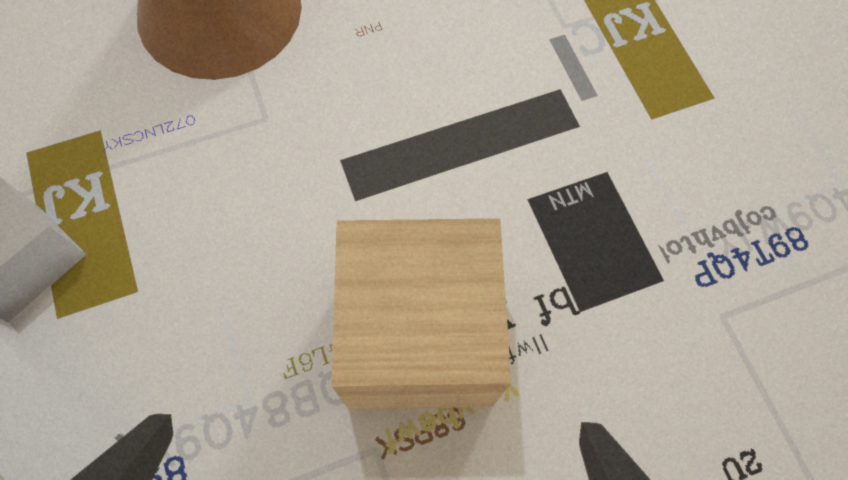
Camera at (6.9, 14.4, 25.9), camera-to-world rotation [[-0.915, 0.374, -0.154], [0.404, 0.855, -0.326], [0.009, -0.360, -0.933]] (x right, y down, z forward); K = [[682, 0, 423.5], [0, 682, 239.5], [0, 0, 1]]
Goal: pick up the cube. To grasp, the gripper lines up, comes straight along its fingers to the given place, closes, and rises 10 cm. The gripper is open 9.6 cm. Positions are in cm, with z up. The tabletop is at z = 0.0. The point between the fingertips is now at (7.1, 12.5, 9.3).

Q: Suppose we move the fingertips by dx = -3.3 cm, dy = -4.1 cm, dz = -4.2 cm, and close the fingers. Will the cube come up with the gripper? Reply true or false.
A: true
